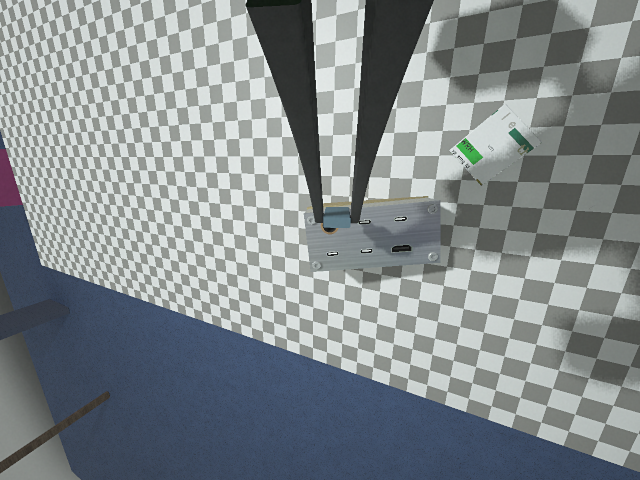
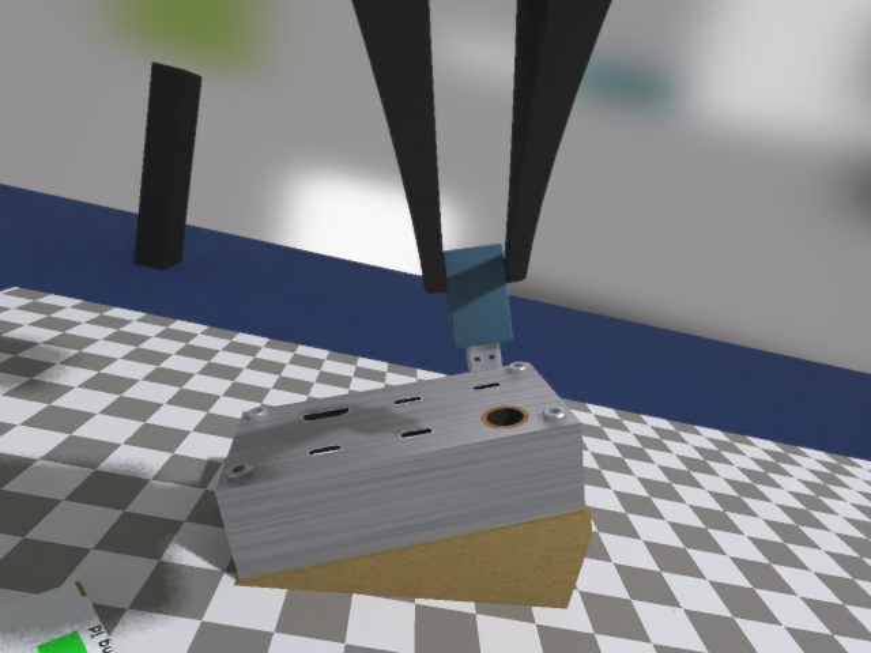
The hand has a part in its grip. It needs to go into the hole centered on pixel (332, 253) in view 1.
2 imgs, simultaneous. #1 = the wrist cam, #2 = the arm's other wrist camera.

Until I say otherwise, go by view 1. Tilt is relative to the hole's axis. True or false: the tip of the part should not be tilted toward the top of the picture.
True
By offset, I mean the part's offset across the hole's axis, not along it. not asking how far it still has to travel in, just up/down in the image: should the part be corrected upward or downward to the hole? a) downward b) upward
a
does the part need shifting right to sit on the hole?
no
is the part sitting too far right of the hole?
yes
